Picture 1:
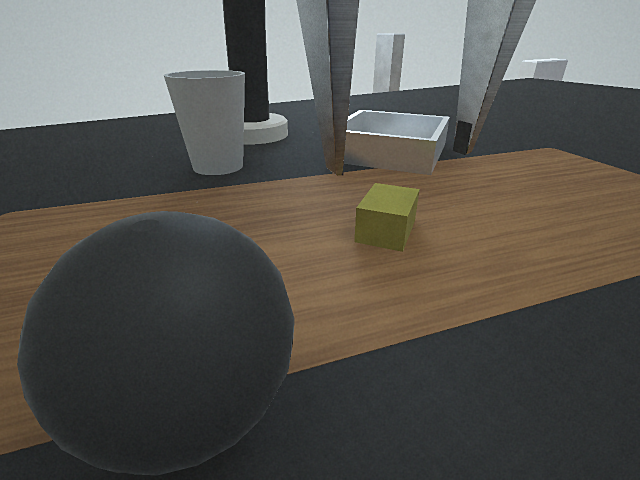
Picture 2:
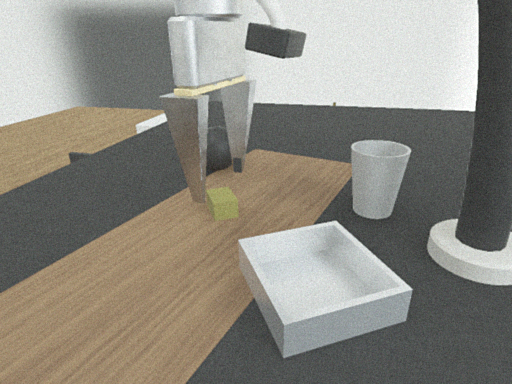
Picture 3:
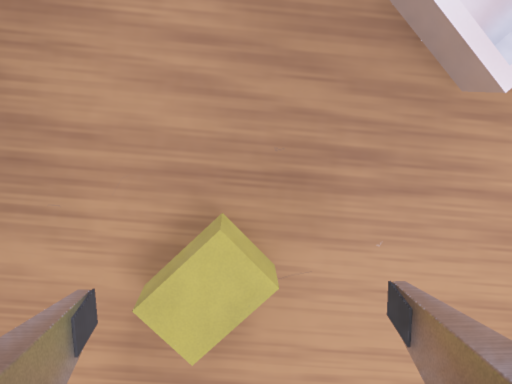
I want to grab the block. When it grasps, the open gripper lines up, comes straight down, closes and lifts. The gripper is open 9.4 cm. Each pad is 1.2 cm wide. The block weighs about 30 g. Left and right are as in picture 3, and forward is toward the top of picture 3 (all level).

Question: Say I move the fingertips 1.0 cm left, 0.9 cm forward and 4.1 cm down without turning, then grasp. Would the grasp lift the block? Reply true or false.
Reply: false
